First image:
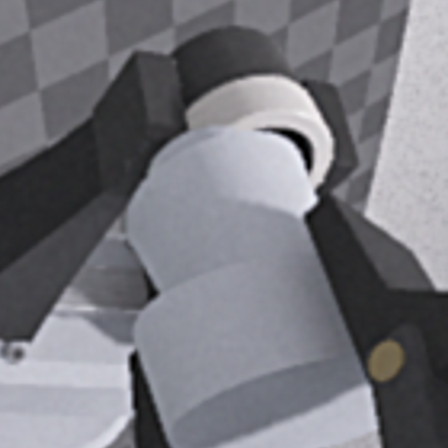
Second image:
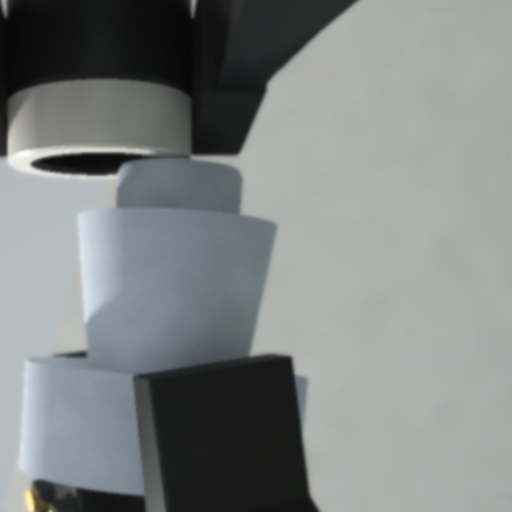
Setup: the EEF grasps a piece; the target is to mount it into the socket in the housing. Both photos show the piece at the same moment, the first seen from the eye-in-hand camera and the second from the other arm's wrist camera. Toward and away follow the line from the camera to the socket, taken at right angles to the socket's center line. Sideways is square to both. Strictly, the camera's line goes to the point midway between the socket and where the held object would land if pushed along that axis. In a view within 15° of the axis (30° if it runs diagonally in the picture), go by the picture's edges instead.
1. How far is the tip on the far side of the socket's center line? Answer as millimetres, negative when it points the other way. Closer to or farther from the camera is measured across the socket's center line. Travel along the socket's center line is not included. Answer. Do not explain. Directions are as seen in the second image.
1
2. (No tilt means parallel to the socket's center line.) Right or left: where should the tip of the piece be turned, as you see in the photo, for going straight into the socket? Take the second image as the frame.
left
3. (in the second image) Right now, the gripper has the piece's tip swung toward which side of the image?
Right
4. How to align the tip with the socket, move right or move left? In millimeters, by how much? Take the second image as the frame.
Left, 12 mm
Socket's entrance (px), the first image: (258, 172)
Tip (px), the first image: (199, 165)
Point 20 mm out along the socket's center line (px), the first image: (298, 261)
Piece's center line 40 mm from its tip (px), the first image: (291, 368)
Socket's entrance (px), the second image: (99, 164)
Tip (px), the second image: (180, 170)
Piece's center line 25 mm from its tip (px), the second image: (168, 334)
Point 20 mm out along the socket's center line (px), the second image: (100, 297)
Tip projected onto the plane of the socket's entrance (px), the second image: (180, 164)
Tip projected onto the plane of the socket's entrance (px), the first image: (198, 162)
